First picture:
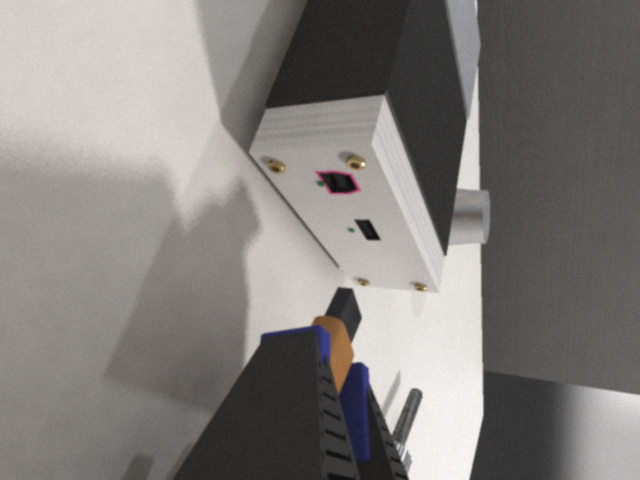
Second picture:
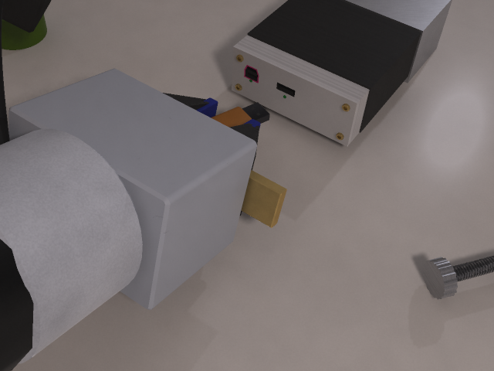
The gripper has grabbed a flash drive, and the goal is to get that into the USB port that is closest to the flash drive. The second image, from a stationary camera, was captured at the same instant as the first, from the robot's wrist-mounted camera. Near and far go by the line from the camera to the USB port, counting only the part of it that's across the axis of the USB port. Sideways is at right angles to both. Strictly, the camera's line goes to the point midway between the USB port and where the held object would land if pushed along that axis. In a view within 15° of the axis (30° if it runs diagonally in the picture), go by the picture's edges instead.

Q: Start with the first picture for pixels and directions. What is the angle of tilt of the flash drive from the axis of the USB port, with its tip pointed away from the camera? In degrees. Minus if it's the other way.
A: 20
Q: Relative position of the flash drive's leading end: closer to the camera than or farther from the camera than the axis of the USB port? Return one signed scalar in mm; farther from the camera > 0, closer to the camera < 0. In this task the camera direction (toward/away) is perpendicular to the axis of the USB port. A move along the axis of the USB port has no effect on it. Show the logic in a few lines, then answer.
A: The first picture: tip at [350, 302], USB port at [367, 230]
The second picture: tip at [263, 110], USB port at [285, 89]
Let g be the gap along the axis, d the offset away from the first picture's camera, and s the offset to the right in the first picture
s ≈ 0.0 mm
In the first picture it looks 20.4 mm out along the axis: 0.89 g + 0.46 d = 20.4
In the second picture it looks 0.0 mm across the axis (down is positive): 1.0 d - 0.09 s = 0.0
Solving: g = 22.9 mm, d = 0.0 mm
Answer: 0.0
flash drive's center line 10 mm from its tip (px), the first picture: [337, 330]
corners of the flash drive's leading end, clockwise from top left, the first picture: [337, 286], [353, 287], [362, 317], [348, 316]
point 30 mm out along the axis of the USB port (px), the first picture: [344, 326]
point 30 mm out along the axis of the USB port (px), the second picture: [256, 117]
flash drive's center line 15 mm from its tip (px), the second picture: [241, 120]
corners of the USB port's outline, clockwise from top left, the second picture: [277, 82], [295, 90], [294, 97], [276, 88]
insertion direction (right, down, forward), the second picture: [0.57, -0.60, 0.57]
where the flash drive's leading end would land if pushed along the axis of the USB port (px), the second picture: [285, 89]
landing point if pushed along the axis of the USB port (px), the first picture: [367, 230]
